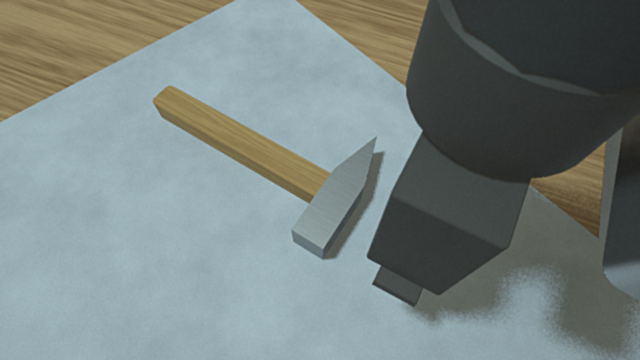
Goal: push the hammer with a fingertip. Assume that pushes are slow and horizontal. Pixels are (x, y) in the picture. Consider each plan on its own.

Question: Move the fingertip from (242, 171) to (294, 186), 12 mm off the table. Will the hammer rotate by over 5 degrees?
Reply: Yes

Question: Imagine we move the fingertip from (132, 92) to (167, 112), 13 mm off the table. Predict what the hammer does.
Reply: It slides along with almost no turn.

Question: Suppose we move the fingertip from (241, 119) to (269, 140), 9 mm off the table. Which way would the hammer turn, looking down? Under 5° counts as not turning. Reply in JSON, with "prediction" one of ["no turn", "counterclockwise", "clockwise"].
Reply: {"prediction": "no turn"}

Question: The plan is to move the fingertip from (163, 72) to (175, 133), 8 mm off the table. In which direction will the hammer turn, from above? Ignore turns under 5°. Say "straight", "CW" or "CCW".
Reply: CCW

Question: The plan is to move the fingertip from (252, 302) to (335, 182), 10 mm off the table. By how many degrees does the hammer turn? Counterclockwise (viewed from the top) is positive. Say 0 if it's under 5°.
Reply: 0

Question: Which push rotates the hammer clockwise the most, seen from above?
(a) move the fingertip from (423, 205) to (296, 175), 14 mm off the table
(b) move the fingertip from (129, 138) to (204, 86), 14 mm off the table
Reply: (b)

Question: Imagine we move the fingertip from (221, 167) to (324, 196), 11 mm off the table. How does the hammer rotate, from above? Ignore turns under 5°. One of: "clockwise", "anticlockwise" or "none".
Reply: clockwise

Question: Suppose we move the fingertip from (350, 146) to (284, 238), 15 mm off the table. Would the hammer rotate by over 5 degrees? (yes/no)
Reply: yes

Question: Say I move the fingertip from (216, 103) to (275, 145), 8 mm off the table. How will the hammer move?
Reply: It slides along with almost no turn.

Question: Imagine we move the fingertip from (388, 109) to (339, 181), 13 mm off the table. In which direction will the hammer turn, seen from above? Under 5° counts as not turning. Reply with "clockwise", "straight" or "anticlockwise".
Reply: clockwise
